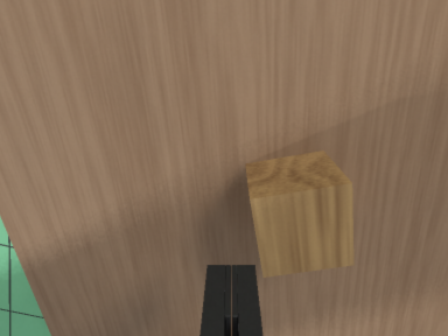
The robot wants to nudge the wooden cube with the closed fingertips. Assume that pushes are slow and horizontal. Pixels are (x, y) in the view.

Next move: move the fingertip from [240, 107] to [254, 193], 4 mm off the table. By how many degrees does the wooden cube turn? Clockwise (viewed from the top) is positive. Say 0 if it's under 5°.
-39
